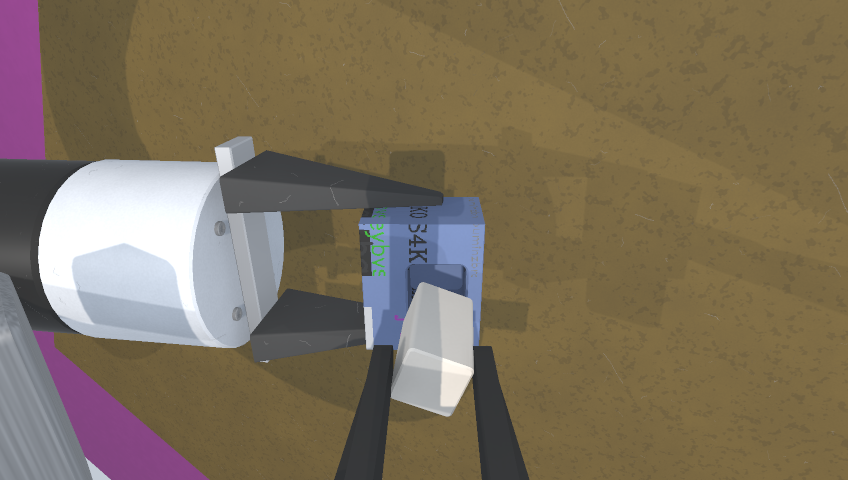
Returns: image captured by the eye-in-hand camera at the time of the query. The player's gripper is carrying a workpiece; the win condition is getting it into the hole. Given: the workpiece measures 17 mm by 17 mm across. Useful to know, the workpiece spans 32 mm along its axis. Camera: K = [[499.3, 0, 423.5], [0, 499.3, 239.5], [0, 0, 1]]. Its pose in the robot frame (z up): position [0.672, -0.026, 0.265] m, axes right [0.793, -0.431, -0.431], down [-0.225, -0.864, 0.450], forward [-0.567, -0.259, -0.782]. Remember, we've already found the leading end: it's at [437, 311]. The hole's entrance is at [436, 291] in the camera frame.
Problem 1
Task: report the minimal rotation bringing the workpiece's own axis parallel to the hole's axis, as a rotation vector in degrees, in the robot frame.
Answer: [1, 3, 0]

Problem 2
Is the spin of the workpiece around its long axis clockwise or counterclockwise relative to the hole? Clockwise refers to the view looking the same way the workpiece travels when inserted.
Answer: Clockwise

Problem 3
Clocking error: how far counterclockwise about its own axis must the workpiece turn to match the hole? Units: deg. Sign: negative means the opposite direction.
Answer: 20

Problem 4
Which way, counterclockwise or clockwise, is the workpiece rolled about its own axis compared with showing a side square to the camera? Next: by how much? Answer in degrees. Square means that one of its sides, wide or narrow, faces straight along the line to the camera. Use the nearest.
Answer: Clockwise, 16 degrees

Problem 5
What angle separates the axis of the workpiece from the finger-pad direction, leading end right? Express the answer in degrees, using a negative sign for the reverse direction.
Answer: 3

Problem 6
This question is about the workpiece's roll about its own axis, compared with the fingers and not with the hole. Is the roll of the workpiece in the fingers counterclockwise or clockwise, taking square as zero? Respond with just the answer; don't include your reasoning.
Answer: Clockwise
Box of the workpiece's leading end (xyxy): [404, 282, 471, 340]
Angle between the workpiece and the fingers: 3 degrees
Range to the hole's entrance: 16.3 cm
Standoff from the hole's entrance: 12.1 mm
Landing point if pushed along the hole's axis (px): [437, 291]
